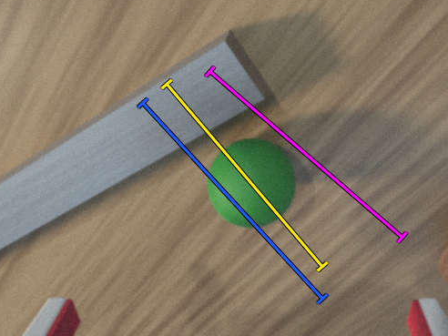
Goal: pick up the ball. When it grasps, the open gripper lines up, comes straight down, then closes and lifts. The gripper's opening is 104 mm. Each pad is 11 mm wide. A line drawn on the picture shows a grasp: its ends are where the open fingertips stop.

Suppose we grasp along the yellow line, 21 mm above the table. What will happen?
It's held firmly, and lifts cleanly.
